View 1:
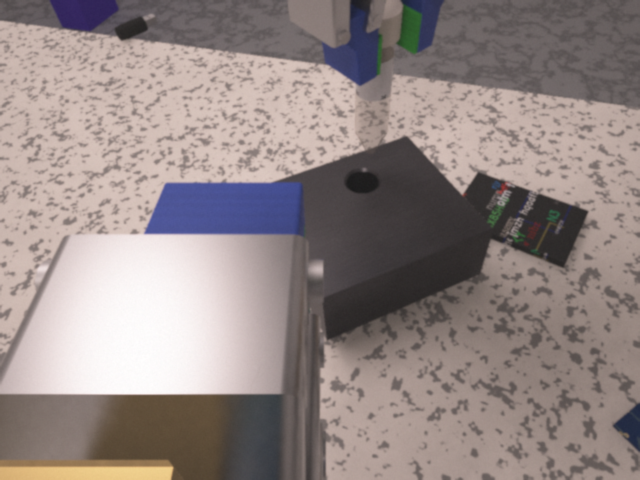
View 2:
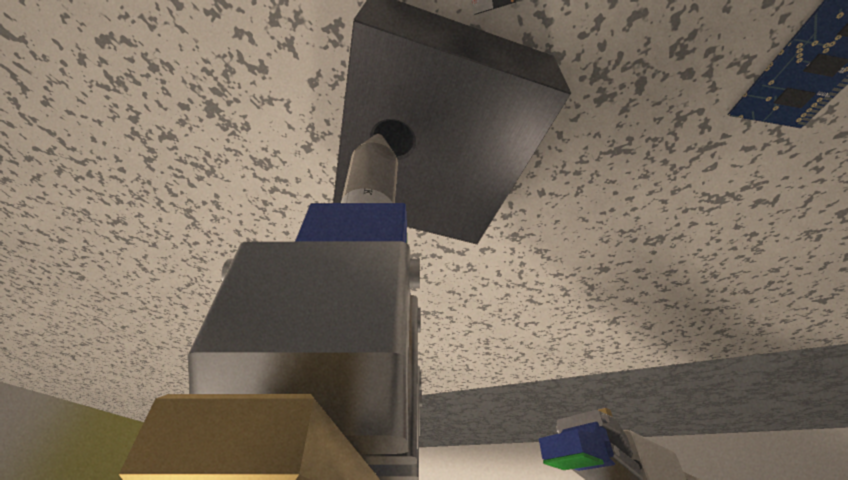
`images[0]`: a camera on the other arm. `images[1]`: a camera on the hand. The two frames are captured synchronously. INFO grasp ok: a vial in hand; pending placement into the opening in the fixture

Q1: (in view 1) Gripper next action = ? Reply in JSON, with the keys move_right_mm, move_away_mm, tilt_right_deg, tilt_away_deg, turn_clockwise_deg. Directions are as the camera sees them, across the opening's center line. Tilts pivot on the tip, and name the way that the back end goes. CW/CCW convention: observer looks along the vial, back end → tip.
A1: {"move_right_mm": -3.9, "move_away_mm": -8.2, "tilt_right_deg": -2, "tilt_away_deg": 4, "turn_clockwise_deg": 0}
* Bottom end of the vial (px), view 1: [370, 151]
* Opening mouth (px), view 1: [362, 180]
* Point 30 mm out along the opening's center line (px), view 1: [362, 134]
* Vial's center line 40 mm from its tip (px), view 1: [373, 86]
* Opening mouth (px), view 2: [393, 140]
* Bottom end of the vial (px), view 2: [378, 138]
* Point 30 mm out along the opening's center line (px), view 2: [381, 185]
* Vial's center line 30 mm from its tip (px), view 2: [370, 191]
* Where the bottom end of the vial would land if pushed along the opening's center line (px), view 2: [383, 121]
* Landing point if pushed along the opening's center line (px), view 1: [369, 170]
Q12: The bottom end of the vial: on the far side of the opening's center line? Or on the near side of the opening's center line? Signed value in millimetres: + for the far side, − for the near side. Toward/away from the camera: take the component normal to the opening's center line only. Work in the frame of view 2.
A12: -7.0
